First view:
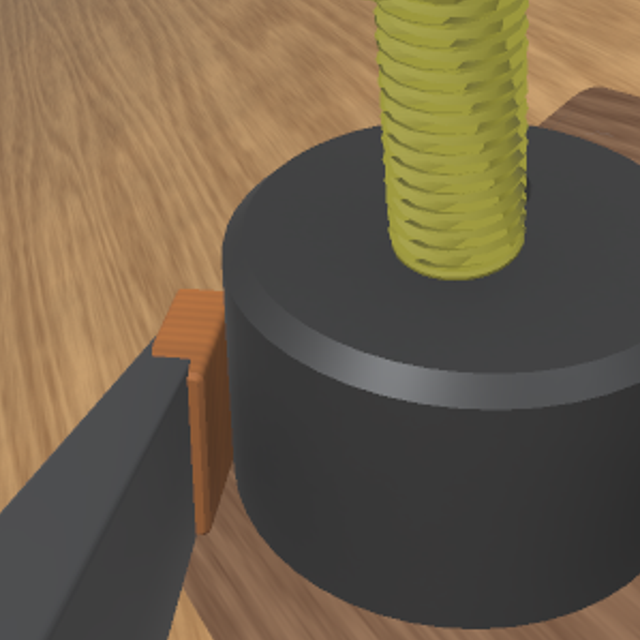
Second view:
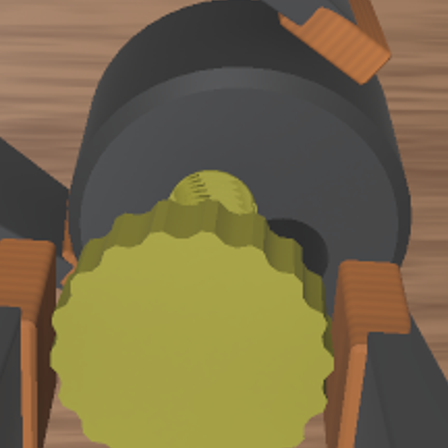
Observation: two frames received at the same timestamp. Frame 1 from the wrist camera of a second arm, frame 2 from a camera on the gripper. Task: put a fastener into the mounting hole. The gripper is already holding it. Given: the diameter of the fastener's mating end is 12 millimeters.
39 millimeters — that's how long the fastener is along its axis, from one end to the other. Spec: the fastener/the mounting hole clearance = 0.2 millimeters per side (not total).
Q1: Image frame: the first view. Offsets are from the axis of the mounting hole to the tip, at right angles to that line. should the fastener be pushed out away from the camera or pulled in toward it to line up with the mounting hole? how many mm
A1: pushed out away from the camera, 12.5 mm
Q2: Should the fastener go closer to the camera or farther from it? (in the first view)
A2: Farther
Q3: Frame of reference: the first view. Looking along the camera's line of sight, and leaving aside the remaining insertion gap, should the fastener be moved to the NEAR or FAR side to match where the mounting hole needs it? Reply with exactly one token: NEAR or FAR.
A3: FAR
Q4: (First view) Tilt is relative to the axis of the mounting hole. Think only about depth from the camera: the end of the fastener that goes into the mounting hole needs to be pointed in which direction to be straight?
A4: Toward the camera
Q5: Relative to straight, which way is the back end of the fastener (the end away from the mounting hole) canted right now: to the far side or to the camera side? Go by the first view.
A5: Camera side
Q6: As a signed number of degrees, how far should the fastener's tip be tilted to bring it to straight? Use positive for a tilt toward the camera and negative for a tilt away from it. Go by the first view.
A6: +6°
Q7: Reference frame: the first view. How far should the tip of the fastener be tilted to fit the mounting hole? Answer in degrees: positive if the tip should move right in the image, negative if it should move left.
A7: -4°
